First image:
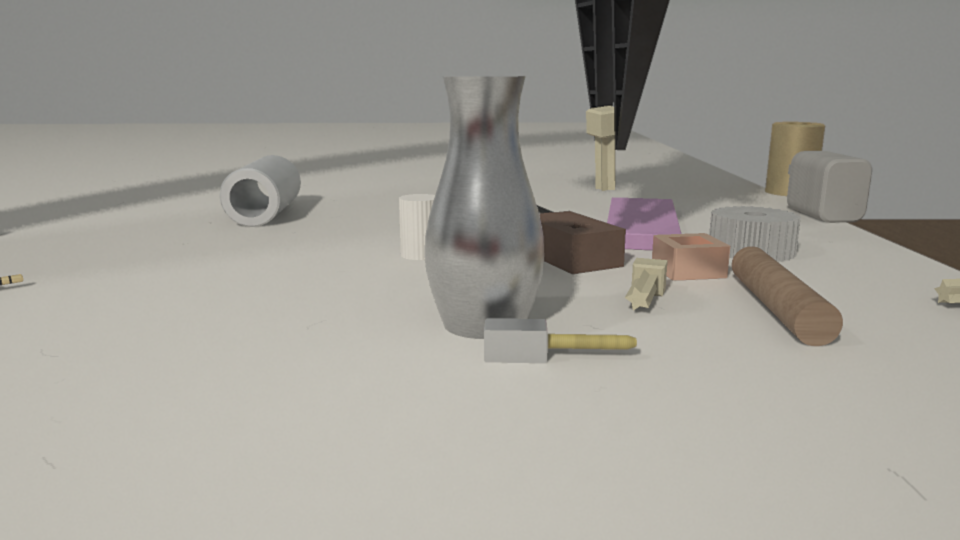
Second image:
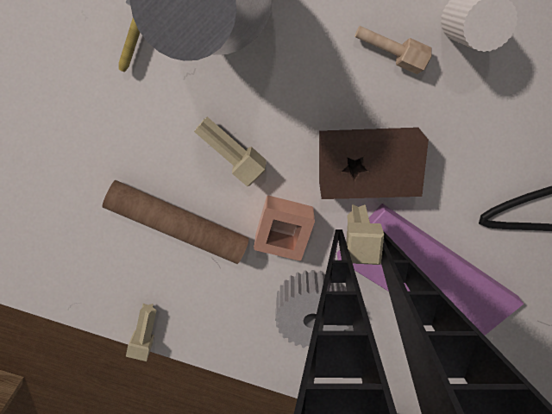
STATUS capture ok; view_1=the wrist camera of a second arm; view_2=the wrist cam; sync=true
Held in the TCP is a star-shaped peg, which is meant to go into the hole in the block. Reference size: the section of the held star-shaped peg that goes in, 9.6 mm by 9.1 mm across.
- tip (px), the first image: x=606, y=188
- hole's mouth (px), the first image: x=578, y=225
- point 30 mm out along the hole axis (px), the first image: x=580, y=161
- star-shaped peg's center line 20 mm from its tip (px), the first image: x=605, y=146
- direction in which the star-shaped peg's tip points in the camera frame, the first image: [0.08, 0.93, 0.37]
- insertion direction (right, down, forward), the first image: [0.00, 0.96, 0.28]
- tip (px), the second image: x=357, y=212
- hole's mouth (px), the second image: x=355, y=167
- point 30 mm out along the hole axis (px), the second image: x=364, y=196
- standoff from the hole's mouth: 16.5 mm
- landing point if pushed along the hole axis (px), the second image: x=353, y=196
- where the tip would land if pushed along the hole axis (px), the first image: x=604, y=222

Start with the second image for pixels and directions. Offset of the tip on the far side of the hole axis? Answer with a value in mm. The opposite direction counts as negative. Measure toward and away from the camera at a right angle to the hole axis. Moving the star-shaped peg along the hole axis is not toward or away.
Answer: +14.2

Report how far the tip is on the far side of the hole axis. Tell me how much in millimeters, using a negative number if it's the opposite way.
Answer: +14.2

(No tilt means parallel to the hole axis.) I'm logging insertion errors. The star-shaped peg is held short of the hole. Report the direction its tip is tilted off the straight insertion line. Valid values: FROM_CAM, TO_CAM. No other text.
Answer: FROM_CAM

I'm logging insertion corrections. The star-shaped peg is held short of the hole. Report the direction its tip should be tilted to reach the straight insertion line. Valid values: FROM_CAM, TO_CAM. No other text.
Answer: TO_CAM

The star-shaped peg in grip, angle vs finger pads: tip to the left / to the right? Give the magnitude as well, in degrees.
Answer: 5° right

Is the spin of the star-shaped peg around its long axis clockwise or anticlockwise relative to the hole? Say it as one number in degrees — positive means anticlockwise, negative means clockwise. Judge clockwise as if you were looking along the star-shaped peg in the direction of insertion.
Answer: -3

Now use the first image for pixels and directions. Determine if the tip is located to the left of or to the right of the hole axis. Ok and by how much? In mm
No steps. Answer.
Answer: 12.5 mm right

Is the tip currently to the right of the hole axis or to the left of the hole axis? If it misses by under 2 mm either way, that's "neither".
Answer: right
